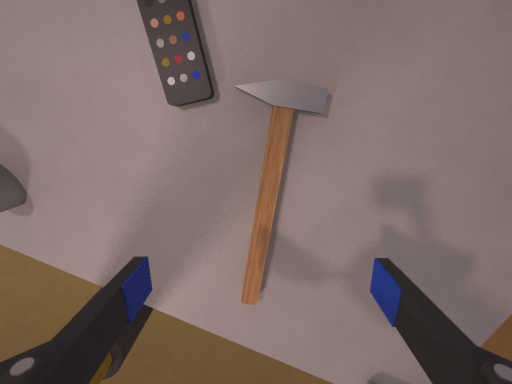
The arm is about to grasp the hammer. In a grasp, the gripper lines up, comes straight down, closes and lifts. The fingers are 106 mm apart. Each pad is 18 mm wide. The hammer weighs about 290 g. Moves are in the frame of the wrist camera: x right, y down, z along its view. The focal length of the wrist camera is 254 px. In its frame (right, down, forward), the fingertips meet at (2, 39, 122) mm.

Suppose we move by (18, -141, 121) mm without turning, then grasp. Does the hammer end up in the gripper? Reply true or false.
true

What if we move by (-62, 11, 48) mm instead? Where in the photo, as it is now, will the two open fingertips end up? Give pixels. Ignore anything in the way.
(86, 266) and (244, 267)

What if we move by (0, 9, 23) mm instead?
(166, 277) and (353, 278)
